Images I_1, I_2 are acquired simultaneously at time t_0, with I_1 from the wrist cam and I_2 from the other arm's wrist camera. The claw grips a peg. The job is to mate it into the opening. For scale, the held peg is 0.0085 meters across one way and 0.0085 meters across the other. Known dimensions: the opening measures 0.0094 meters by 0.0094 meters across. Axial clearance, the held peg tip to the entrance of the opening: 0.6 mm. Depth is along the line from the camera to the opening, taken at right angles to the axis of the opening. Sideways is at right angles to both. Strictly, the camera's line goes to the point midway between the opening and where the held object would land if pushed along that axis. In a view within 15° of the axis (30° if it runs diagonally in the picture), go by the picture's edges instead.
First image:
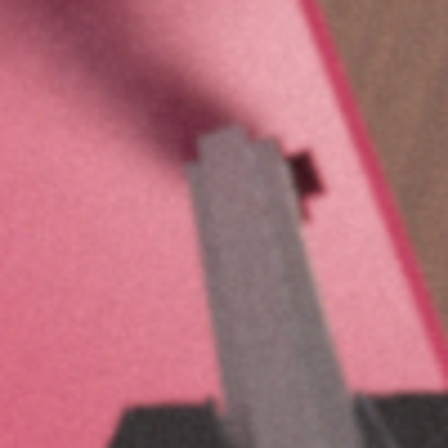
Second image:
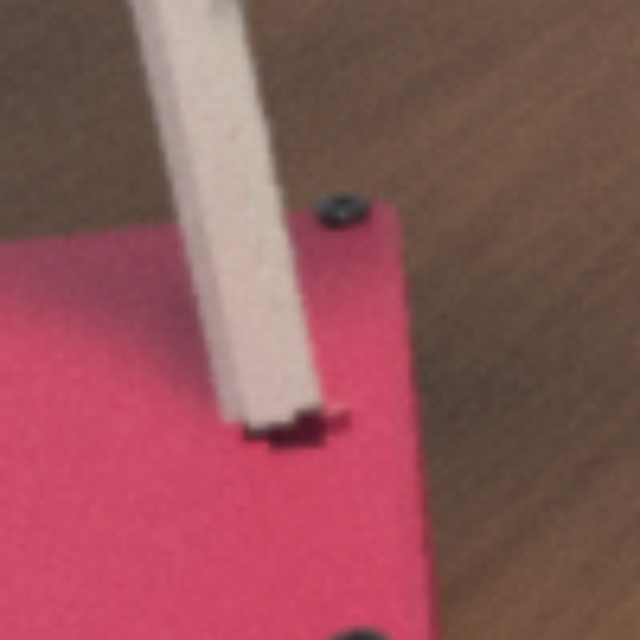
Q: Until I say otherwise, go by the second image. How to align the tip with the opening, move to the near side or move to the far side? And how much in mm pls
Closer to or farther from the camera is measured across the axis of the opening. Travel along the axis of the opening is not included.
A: Near side, 3.4 mm
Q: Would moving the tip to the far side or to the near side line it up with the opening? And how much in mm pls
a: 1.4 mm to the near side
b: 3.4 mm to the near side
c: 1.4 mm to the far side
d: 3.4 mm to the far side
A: b
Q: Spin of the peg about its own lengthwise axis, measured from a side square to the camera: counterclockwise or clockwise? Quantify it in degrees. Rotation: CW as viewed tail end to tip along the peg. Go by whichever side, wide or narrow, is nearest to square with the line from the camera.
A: Unclear from this view: probably between 20° clockwise and 12° counterclockwise. A closer look or another angle would help.
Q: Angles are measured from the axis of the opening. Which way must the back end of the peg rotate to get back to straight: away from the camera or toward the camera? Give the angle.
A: Toward the camera, 3°
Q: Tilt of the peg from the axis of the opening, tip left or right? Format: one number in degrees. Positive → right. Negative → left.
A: +4
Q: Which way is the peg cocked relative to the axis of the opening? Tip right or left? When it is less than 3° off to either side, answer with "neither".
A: Right
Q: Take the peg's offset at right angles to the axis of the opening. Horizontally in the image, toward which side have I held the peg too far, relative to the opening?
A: The left.
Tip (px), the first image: (235, 169)
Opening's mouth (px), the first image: (268, 188)
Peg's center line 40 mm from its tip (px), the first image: (290, 413)
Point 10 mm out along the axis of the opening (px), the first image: (291, 240)
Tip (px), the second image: (271, 404)
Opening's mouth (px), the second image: (295, 424)
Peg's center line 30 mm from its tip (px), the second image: (204, 88)
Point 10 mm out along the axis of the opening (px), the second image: (282, 322)
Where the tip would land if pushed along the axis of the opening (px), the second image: (272, 410)
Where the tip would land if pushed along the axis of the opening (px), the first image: (234, 166)
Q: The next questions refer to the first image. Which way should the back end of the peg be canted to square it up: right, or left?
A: It should be canted right.
